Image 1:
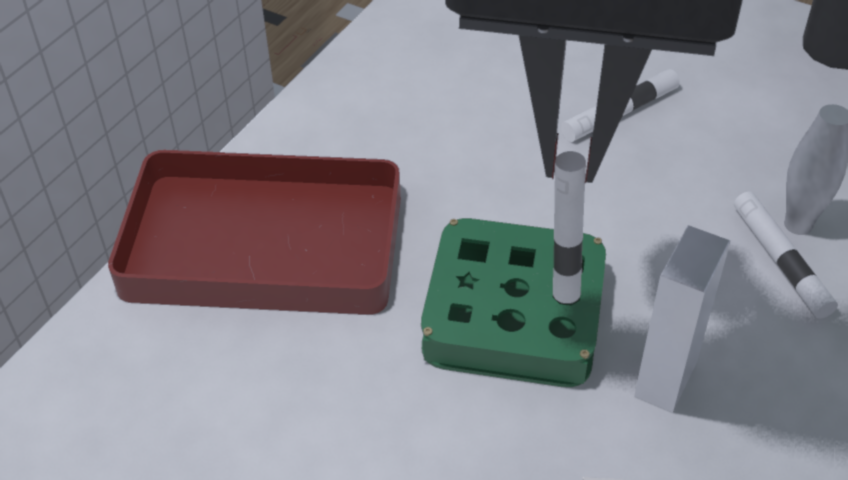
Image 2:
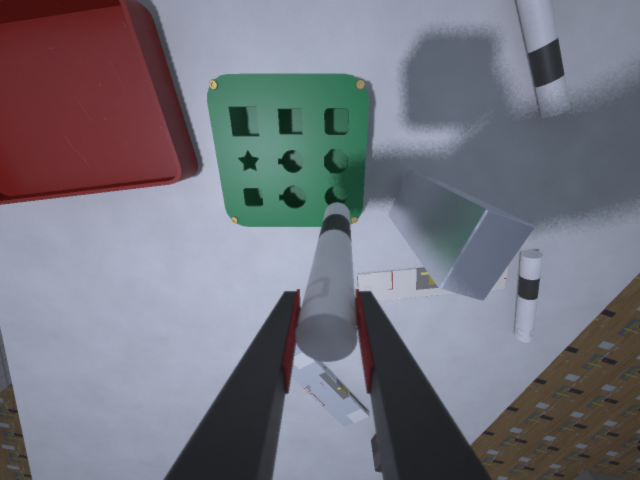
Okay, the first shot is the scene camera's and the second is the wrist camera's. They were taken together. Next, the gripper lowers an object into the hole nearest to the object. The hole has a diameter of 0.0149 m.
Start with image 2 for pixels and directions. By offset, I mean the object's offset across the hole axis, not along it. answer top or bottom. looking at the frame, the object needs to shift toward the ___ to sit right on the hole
top

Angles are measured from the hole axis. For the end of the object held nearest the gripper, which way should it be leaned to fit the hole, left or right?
right
